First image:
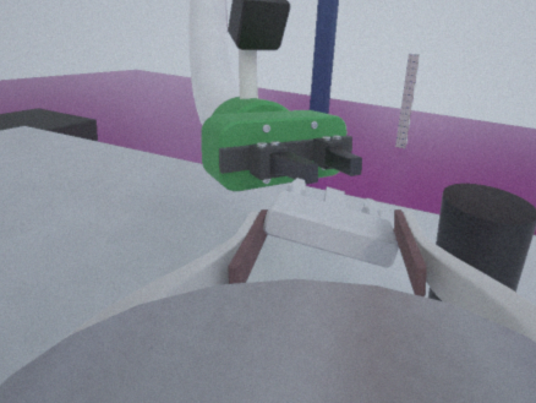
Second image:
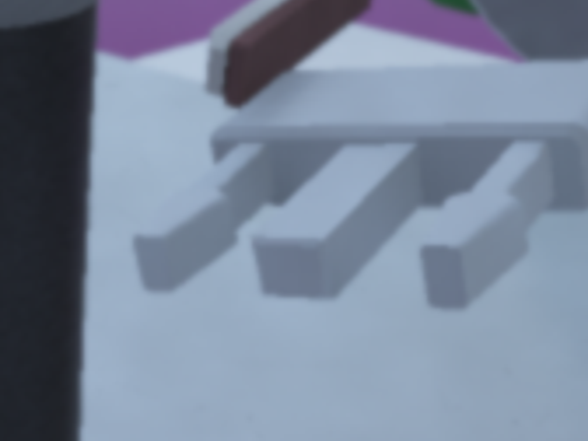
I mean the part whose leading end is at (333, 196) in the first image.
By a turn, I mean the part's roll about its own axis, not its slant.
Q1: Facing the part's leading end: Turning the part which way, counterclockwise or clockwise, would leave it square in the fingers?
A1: clockwise
